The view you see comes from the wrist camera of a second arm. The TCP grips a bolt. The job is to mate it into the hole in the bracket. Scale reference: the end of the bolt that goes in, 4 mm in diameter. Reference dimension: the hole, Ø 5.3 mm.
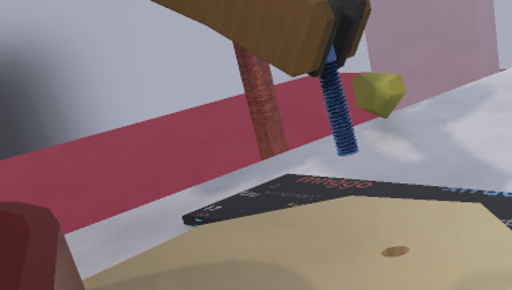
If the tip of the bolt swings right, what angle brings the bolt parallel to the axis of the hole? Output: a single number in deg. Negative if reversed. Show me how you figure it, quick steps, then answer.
Tip at [348, 153]
10 mm back along its center line: [334, 95]
If it were straight, that would be at [337, 95]
The difference has a component of 3.6 px left
At about 5.92 px/mm, that's 3.6 / 5.92 = 0.6 mm
Its back end leans asin(0.6 / 10) = 3° that way, so its tip points right
Answer: -3
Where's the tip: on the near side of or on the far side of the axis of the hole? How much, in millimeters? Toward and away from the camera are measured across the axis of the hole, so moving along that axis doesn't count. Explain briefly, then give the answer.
Tip at [348, 153], hole at [395, 251]
Gap along the axis ≈ 18.3 mm
Pushed straight in, it lands at [367, 249]
Its miss has a component of 7.1 px to the far side
Scale that way ≈ 1.9 px/mm
Offset = 7.1 / 1.9 = 3.7 mm
Answer: far side, 3.7 mm
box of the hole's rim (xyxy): [381, 246, 409, 257]
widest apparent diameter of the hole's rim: 29 px
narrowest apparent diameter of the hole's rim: 10 px
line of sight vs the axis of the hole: 69°
